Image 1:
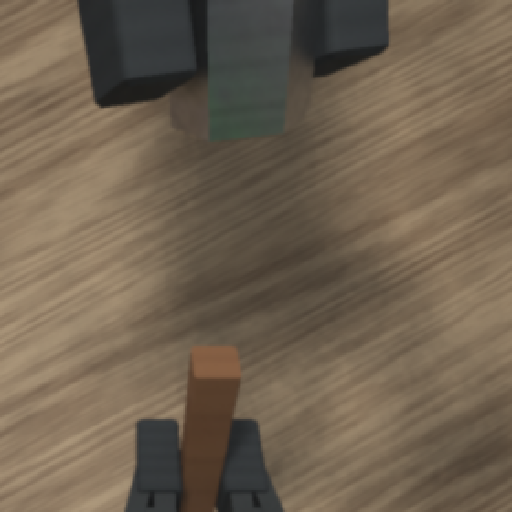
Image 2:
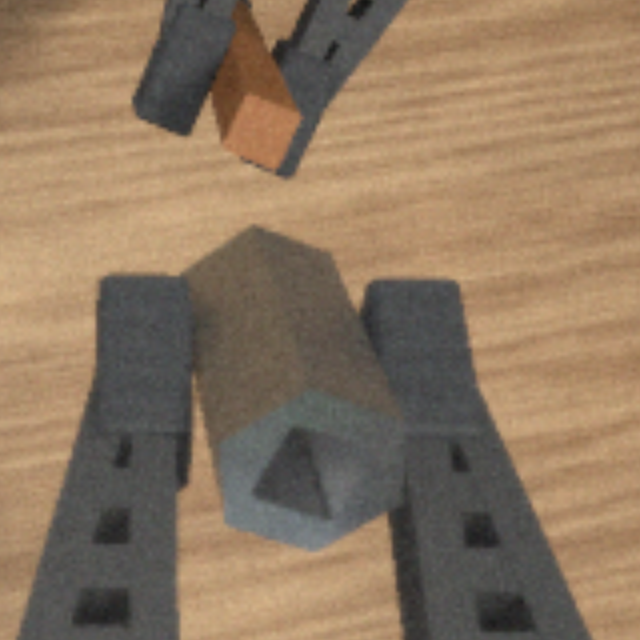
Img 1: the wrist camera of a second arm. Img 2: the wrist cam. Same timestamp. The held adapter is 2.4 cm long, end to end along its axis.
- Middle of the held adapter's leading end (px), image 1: [239, 121]
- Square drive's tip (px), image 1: [215, 361]
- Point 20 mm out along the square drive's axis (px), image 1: [236, 223]
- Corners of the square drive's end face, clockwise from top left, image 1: [190, 346], [236, 346], [242, 377], [194, 377]
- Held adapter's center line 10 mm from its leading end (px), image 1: [241, 6]
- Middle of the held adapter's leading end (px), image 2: [256, 298]
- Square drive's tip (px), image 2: [261, 132]
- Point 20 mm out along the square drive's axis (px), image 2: [284, 194]
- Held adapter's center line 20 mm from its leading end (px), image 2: [301, 438]
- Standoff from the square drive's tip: 27.7 mm
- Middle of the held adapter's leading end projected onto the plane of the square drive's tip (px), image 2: [231, 193]
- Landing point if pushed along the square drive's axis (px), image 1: [211, 328]
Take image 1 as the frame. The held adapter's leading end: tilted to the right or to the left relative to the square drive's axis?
Right
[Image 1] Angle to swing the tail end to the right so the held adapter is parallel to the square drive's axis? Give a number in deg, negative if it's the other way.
7
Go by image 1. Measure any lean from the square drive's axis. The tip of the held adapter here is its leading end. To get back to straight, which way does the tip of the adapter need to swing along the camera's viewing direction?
Away from the camera
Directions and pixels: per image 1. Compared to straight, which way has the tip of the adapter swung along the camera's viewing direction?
Toward the camera
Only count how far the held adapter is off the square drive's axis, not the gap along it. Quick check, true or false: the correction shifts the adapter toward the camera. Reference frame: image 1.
True
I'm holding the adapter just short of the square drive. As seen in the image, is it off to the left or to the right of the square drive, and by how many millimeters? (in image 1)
To the left, 1.3 mm
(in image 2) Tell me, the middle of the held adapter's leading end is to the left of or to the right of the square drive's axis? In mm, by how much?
Left, 4.8 mm
